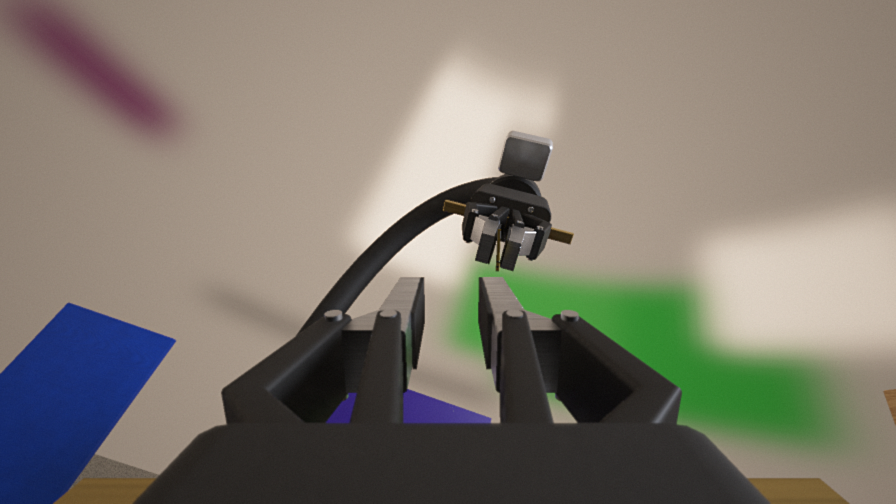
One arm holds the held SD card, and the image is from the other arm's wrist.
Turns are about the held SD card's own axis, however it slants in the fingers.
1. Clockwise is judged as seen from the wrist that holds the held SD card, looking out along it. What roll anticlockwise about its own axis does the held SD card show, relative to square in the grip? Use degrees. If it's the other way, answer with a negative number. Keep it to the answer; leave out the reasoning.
-12.9
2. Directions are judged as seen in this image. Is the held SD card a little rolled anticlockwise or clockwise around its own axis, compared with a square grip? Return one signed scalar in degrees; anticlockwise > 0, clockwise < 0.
12.9
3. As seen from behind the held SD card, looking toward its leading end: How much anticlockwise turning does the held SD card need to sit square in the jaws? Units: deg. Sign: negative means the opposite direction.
12.9
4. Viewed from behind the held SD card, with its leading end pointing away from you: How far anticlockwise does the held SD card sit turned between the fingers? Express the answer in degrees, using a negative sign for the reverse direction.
-12.9
